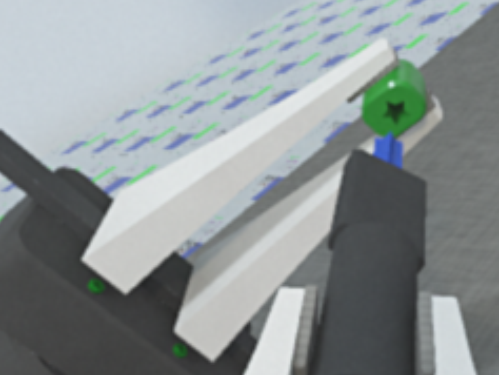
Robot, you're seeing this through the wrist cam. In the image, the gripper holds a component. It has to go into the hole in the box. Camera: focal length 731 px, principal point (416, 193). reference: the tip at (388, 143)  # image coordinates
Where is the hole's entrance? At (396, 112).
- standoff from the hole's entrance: 24.0 mm

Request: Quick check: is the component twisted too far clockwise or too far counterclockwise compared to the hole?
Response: counterclockwise
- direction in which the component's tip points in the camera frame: [0.02, -0.54, 0.84]
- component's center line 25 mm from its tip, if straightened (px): (386, 194)
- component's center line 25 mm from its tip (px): (382, 195)

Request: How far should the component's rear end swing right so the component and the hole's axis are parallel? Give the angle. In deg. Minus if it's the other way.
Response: 2

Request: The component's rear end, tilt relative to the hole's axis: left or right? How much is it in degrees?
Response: 2 degrees left
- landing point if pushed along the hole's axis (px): (390, 104)

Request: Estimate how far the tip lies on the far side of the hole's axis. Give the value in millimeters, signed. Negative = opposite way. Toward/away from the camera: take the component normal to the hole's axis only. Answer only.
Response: -2.2

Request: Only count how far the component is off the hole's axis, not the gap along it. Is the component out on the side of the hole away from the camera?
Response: No
